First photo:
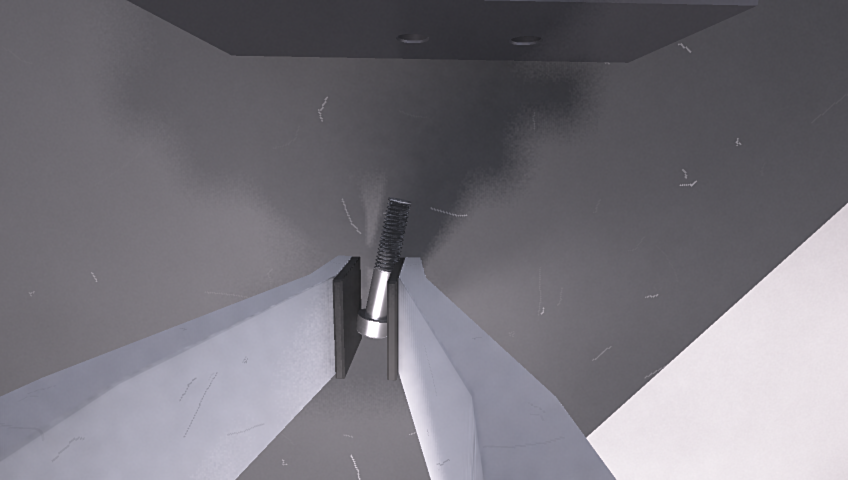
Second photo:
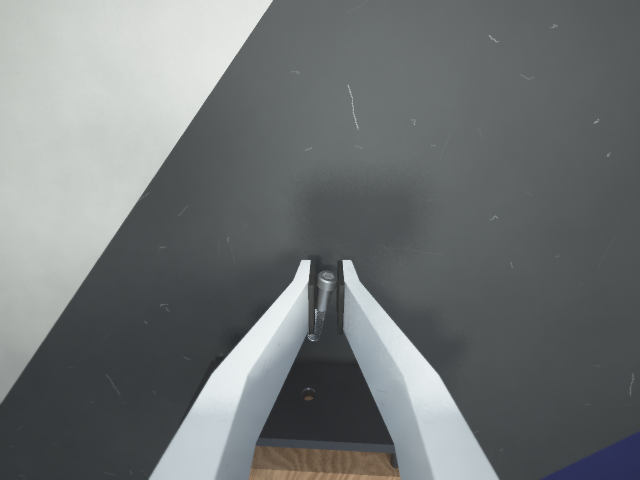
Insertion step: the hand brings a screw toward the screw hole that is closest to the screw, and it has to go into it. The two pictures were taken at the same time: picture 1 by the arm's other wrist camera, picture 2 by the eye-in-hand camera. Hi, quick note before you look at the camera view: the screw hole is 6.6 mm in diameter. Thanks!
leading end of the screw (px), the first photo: [400, 199]
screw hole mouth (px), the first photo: [412, 38]
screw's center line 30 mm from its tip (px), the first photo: [376, 315]
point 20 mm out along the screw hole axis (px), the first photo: [411, 131]
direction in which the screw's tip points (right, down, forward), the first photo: [0.21, -0.96, -0.16]
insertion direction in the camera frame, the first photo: [0.01, -0.98, -0.20]
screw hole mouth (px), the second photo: [308, 394]
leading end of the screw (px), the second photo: [313, 336]
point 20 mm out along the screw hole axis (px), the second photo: [307, 364]
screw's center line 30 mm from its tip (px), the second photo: [326, 284]
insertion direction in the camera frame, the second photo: [-0.01, 0.92, 0.39]
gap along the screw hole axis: 35.9 mm
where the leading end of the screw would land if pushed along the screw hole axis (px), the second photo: [314, 392]
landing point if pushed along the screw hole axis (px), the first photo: [400, 39]
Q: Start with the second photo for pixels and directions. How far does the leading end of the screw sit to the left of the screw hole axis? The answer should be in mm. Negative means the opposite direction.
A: -2.8
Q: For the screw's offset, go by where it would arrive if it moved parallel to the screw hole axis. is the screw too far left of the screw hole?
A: no
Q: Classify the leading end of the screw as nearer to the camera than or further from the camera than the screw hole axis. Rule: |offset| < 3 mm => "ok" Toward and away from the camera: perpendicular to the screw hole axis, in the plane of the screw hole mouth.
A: ok
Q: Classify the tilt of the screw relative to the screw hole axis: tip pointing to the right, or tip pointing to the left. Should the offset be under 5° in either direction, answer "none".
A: left
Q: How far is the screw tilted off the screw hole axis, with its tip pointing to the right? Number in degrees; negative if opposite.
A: -11
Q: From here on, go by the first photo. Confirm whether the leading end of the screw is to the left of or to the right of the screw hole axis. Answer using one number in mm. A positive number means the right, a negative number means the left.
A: -2.7
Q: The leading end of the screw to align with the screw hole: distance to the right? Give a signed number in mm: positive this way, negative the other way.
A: 2.7
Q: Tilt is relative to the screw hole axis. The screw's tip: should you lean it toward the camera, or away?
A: toward
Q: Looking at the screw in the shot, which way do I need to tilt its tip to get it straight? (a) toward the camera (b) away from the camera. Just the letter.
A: a
